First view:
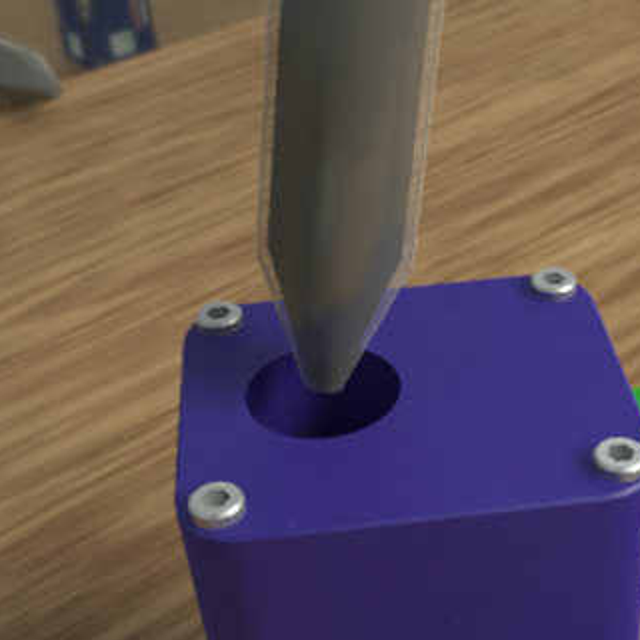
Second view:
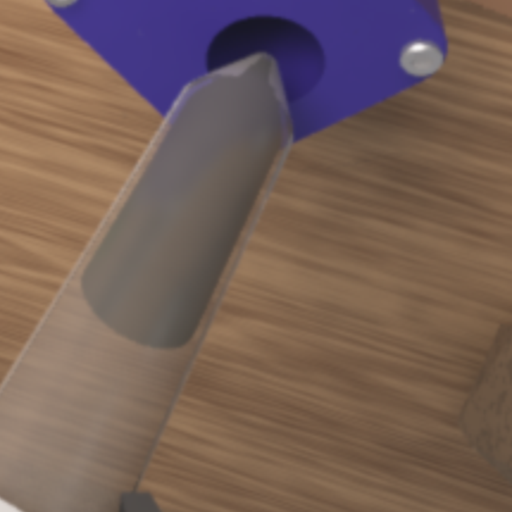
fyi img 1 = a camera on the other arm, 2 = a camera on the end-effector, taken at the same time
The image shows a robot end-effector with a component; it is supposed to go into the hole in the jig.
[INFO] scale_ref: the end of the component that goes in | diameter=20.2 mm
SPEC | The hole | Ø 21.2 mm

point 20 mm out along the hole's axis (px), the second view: (262, 133)
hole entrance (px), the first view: (323, 390)
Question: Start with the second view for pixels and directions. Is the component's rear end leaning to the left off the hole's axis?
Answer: yes
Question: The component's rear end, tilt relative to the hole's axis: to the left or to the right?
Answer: left
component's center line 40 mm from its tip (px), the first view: (349, 80)
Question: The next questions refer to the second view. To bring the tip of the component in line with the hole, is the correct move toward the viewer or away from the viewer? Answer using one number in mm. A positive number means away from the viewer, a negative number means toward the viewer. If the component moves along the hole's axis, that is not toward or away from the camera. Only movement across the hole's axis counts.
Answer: +0.1
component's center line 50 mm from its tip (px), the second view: (166, 249)
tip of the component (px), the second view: (264, 64)
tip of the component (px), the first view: (323, 385)
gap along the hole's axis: 0.8 mm
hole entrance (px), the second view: (264, 62)
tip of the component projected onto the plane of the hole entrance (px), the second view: (264, 62)
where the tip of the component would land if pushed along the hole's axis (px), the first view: (323, 390)
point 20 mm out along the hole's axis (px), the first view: (307, 260)
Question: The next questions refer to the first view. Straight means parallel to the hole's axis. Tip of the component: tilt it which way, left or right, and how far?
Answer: 11° to the right
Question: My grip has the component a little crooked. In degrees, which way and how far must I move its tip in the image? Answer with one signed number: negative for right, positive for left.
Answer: -11°
